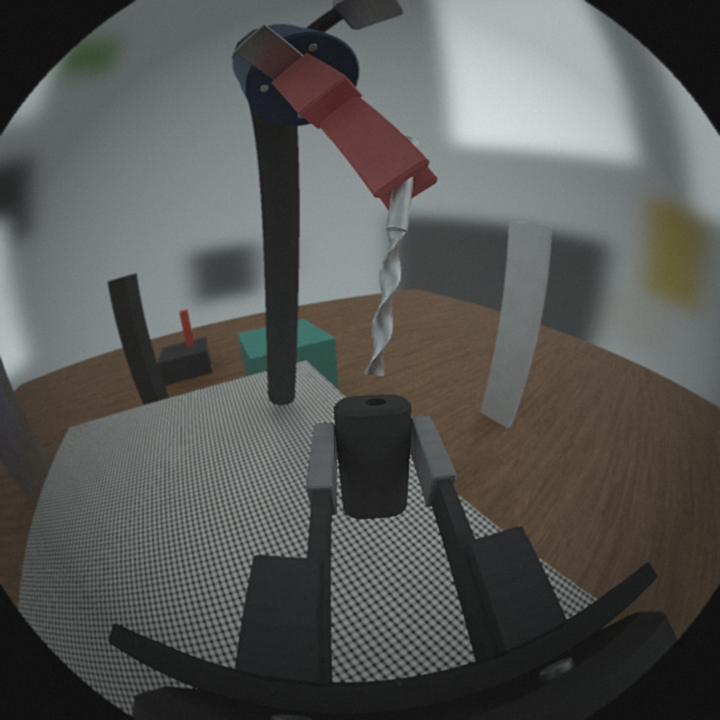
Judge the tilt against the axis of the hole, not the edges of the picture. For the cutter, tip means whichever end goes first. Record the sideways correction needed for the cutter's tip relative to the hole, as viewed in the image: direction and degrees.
Right, 11°

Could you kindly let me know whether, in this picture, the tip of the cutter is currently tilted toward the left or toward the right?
The tip is tilted toward the left.
